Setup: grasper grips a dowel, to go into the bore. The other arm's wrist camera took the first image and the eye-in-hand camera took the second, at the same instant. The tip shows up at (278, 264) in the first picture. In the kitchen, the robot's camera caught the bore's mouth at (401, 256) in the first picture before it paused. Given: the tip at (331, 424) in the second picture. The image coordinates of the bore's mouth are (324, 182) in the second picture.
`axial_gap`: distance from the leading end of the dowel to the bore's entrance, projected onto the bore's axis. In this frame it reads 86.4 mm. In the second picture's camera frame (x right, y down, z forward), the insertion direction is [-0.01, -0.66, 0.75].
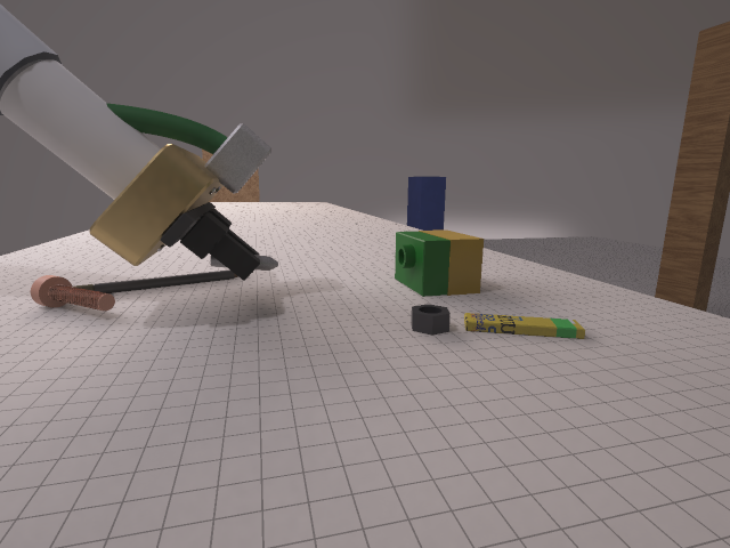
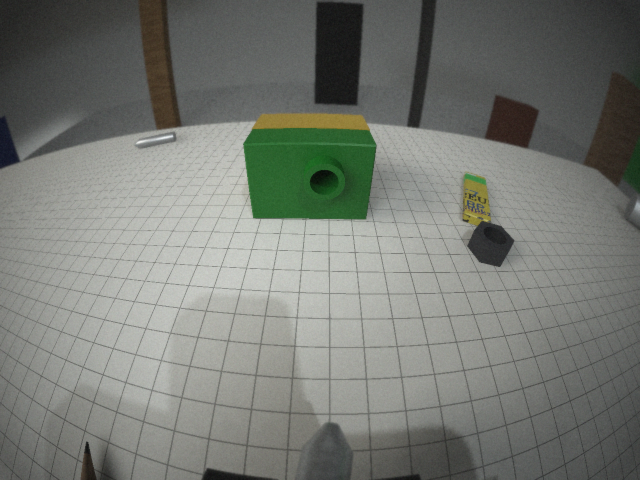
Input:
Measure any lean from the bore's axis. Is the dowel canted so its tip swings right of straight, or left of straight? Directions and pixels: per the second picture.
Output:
Right
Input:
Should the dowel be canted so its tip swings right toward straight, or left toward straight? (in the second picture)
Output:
Left
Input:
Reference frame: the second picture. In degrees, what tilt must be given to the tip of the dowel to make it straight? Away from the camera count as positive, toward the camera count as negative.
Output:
-6°
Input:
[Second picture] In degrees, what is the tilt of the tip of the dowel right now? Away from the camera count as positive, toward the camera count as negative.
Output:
+6°
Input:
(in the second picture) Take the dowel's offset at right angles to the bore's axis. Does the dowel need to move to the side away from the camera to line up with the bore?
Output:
No
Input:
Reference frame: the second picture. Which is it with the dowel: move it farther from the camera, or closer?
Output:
Move it closer to the camera, 1.8 mm.
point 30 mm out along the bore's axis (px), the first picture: (360, 258)
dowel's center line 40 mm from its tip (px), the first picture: (215, 259)
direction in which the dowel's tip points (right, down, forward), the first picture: [0.99, 0.08, 0.13]
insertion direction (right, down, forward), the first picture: [0.96, -0.05, 0.27]
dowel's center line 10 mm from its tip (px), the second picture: (323, 472)
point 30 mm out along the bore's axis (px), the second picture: (326, 230)
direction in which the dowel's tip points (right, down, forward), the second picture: [0.16, -0.58, 0.80]
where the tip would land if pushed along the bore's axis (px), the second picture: (323, 186)
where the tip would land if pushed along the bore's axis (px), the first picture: (401, 259)
